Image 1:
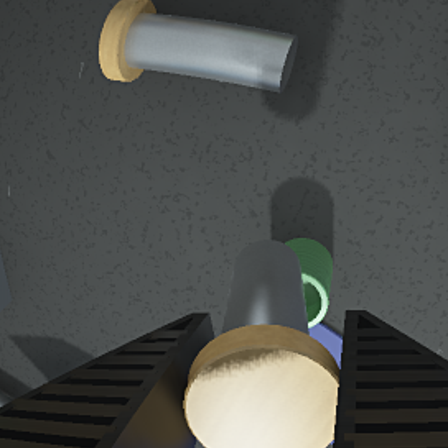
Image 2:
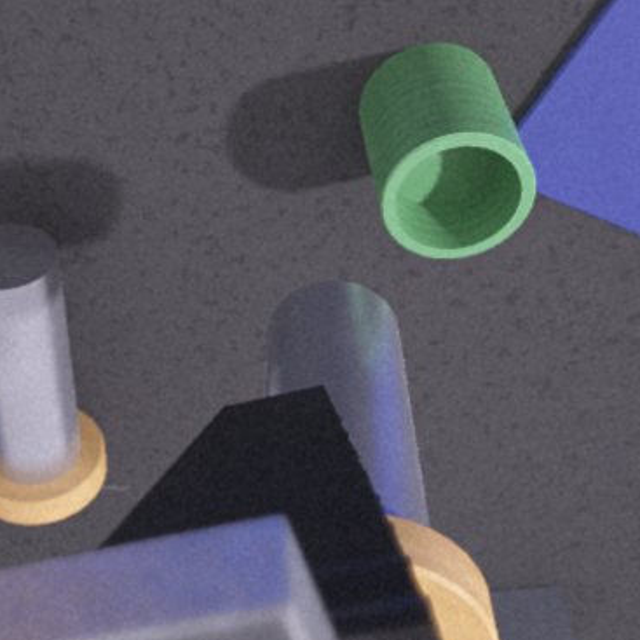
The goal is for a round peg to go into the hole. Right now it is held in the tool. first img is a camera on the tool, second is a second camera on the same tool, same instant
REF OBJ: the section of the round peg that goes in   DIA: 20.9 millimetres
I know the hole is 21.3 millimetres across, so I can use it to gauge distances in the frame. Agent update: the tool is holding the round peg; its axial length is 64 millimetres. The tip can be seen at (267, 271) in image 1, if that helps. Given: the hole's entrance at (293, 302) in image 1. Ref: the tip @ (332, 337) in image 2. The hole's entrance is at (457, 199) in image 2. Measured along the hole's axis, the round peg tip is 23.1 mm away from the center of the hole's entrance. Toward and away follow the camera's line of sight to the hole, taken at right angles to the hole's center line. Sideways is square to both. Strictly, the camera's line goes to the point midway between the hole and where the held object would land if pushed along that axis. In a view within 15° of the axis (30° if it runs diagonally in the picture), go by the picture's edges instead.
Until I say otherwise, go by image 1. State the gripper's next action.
Swing the round peg's back end 9° left and 5° to the far side, pivoting on its tip. Move the round peg 11.6 mm right and 22.0 mm to the far side. Then push it straight in.
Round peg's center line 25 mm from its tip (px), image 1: (266, 311)
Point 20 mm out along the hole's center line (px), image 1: (286, 332)
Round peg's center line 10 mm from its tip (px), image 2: (334, 373)
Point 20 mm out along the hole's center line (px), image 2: (481, 274)
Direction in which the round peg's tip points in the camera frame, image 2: [0.08, -0.54, 0.84]
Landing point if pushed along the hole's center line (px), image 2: (319, 248)
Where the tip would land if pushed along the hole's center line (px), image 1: (279, 241)
